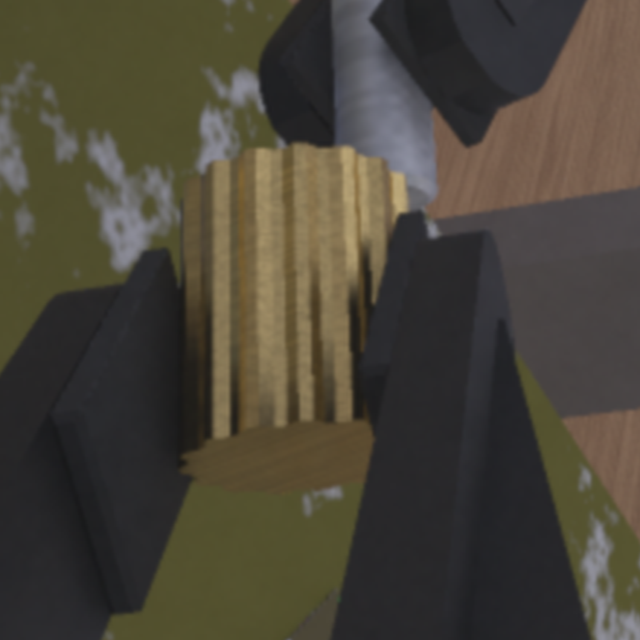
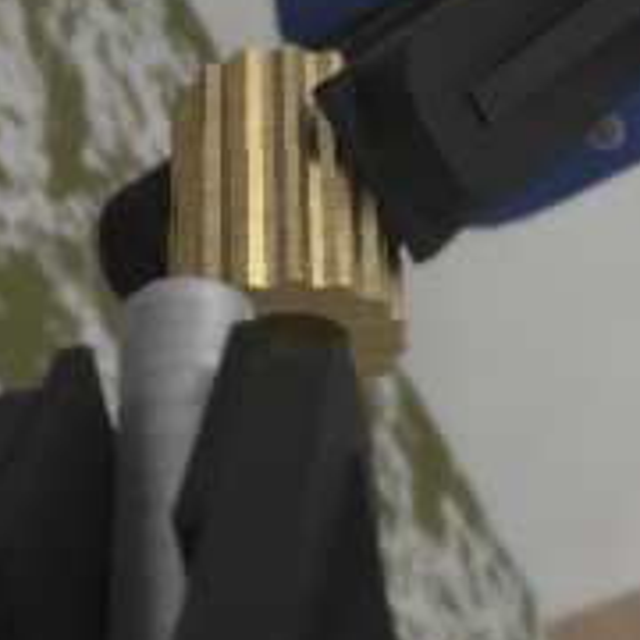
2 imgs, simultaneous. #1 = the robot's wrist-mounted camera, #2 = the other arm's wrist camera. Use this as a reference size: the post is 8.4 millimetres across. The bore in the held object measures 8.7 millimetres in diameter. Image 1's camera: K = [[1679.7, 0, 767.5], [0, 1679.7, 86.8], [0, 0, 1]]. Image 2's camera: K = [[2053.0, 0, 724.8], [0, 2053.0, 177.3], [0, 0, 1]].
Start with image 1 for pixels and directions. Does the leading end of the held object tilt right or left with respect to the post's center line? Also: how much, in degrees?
0 deg
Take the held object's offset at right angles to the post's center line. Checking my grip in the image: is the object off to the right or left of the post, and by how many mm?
Left, 7.3 mm
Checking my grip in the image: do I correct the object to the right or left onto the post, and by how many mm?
Right, 7.3 mm
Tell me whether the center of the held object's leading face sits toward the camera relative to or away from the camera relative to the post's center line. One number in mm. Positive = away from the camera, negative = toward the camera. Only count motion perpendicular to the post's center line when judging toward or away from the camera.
-13.4
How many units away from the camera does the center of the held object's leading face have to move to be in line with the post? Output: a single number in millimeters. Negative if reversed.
13.4
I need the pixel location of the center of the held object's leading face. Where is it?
[296, 194]
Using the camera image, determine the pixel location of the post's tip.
[388, 201]
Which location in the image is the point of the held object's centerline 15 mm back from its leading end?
[301, 378]
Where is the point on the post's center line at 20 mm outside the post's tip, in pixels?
[400, 424]
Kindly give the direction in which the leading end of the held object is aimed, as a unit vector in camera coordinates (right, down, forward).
[-0.15, -0.87, 0.47]
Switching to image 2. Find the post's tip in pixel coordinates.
[187, 305]
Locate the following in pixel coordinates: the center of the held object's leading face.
[289, 344]
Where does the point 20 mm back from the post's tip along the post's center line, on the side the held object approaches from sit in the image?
[189, 65]
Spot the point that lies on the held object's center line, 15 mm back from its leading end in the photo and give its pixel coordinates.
[285, 177]
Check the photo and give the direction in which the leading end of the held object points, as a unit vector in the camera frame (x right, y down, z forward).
[0.14, 0.81, -0.57]
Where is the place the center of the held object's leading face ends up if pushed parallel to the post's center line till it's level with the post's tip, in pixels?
[291, 408]
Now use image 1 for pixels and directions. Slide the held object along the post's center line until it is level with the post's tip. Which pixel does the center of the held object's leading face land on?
[295, 133]
